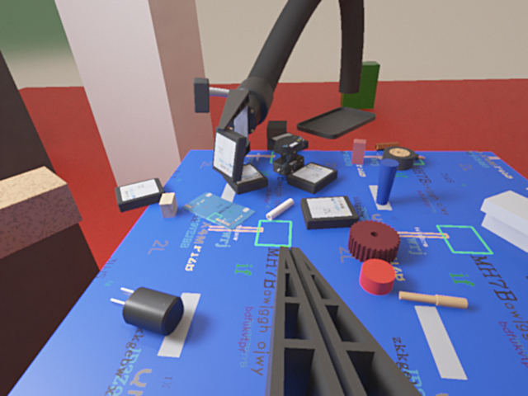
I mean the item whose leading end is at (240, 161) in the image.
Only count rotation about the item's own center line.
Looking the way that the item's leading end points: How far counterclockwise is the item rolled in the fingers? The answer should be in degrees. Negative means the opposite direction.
+12

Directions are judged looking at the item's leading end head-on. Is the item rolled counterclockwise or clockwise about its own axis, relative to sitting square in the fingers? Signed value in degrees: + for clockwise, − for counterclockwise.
+12

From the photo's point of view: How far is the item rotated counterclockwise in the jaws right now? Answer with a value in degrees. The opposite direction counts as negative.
-12
